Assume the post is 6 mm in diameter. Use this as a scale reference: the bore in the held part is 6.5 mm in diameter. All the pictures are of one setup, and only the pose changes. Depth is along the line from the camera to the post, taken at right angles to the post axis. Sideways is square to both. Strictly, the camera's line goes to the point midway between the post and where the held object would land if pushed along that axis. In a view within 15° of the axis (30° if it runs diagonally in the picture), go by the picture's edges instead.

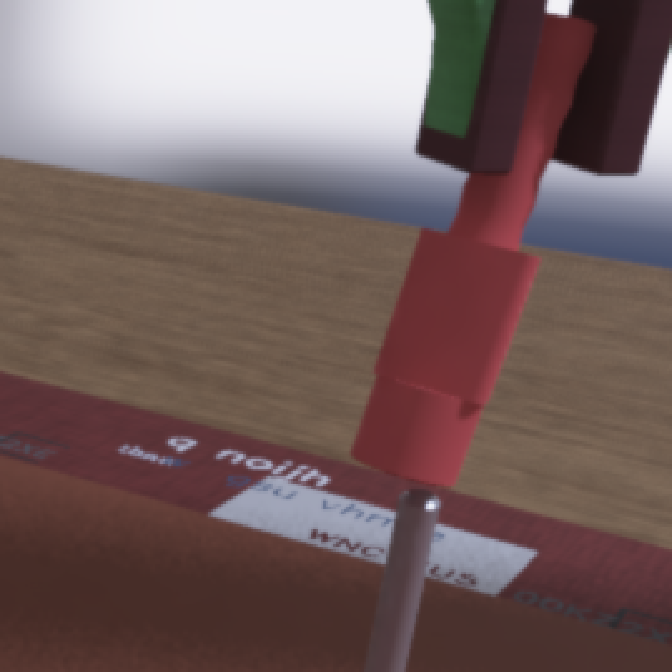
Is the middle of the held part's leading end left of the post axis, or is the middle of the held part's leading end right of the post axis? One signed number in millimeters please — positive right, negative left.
-3.3

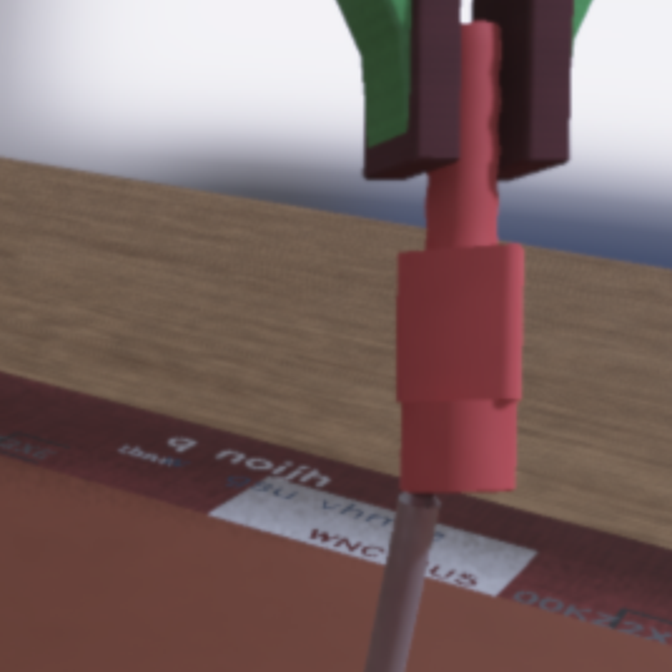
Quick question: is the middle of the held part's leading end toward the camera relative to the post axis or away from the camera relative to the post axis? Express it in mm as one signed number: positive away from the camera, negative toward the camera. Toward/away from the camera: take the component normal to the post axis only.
-3.7
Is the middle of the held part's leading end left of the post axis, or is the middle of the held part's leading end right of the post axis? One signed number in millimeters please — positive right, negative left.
+4.8

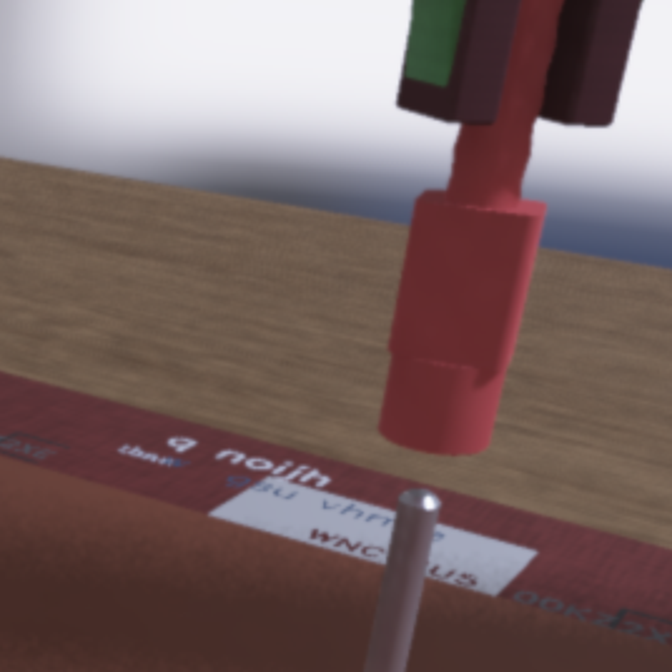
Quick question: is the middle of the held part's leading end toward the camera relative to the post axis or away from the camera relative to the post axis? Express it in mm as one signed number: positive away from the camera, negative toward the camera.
0.0
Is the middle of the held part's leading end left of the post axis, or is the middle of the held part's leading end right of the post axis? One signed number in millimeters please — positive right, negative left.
0.0

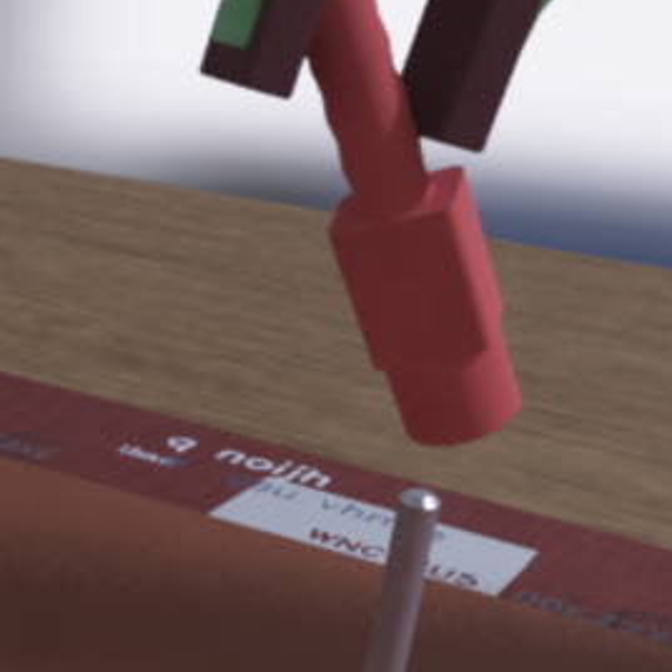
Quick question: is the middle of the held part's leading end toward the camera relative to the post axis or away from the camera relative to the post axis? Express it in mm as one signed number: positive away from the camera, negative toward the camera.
-4.8
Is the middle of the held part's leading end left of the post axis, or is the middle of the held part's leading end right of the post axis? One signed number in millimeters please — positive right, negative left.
+3.2

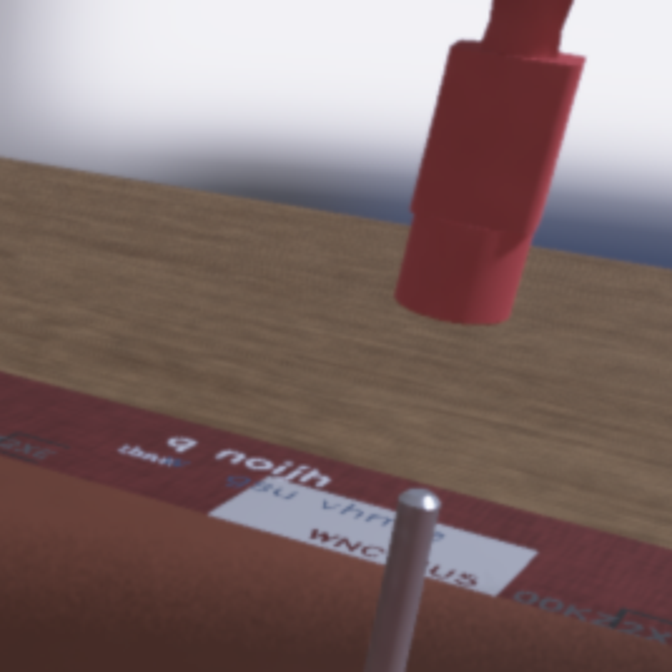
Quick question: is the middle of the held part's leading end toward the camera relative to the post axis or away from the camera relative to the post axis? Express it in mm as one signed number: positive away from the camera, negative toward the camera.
-0.8
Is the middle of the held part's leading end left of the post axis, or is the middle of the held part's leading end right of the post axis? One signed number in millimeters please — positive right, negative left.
-1.1

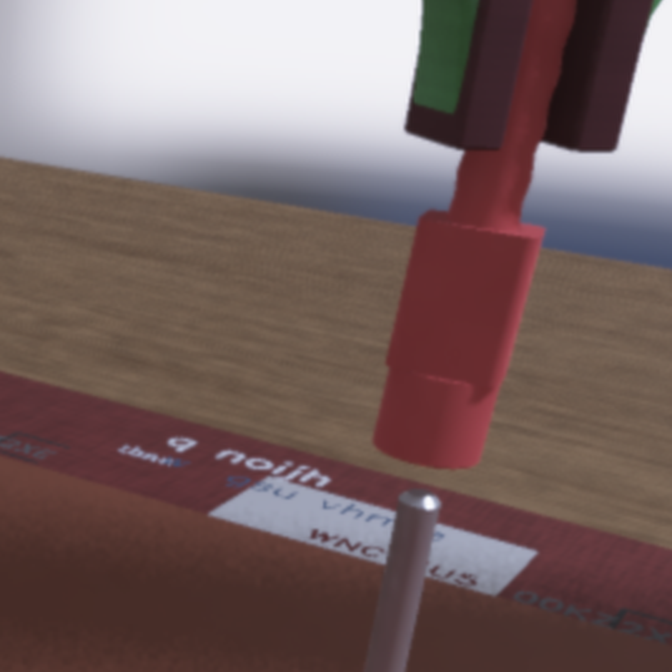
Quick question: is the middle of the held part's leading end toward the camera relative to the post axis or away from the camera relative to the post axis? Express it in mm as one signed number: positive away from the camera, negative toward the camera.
+4.0
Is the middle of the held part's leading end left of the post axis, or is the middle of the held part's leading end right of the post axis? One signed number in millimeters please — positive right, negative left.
-0.6

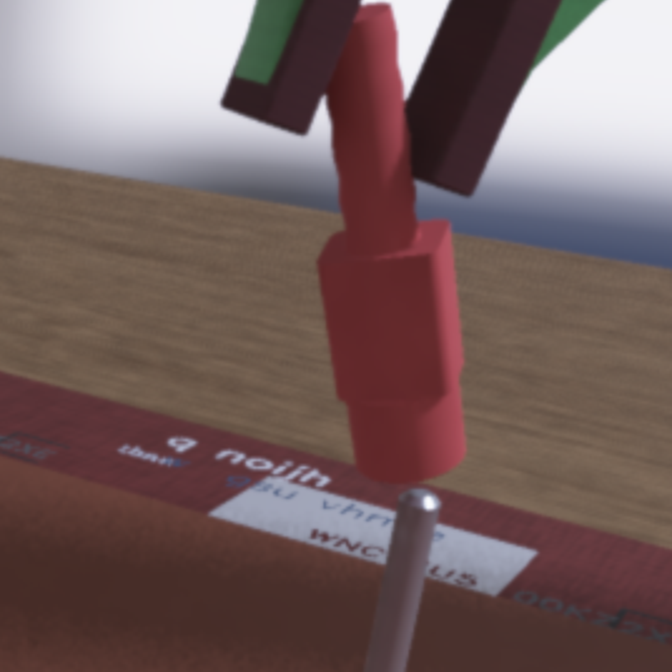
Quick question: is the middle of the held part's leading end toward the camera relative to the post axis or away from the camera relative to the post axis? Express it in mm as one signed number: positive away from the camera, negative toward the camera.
+0.7
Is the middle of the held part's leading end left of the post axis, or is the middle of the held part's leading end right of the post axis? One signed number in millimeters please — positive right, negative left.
-2.5
